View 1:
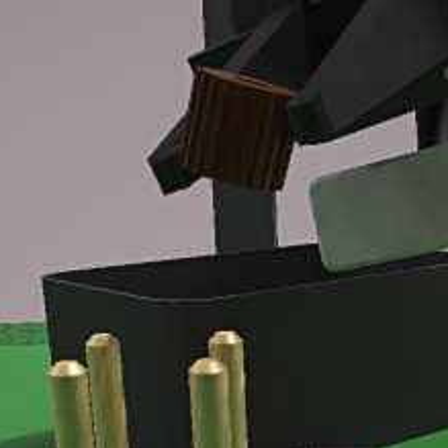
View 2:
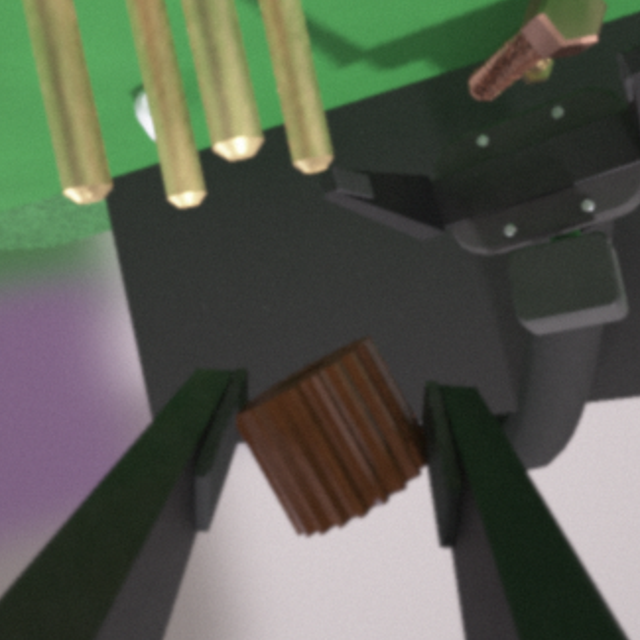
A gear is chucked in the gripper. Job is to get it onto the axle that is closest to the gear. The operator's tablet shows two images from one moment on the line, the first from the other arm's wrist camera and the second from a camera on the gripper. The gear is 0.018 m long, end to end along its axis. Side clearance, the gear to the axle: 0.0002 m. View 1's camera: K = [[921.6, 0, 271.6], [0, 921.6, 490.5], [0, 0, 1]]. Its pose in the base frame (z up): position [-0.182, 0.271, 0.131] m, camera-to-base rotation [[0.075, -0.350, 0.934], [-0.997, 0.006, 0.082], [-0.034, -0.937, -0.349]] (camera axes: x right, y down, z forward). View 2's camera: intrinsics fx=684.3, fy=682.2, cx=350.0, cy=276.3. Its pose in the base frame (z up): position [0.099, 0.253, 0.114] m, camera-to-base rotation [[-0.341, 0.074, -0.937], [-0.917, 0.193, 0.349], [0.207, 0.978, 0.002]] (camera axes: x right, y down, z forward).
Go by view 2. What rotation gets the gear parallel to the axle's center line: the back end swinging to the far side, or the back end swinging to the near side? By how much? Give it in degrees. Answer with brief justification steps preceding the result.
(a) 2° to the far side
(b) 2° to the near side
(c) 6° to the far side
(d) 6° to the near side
If it were straight, the gear would be seen about 97° from end-on
It's seen about 95° from end-on
Its back end leans 97 - 95 = 2° to the near side, so its leading end points to the far side
So: a
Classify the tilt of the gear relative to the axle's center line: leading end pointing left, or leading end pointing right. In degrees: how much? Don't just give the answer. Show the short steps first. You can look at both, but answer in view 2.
Leading end at (300, 375)
10 mm back along its center line: (336, 438)
If it were straight, that would be at (315, 446)
The difference has a component of 21.7 px right
At about 7.28 px/mm, that's 21.7 / 7.28 = 3.0 mm
Its back end leans asin(3.0 / 10) = 17° that way, so its leading end points left
So: 17° left
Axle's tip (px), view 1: (225, 332)
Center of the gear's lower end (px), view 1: (230, 175)
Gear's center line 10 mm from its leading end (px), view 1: (241, 124)
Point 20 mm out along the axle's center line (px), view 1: (220, 236)
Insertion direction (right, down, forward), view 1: [0.03, 0.94, 0.35]
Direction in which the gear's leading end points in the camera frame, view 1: [-0.24, 0.86, 0.45]
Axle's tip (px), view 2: (240, 156)
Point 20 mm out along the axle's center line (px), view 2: (270, 294)
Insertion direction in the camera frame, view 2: [-0.21, -0.98, 0.00]
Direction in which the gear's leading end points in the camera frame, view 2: [-0.49, -0.87, 0.00]
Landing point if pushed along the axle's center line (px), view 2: (253, 150)
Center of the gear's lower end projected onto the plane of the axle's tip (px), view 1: (237, 331)
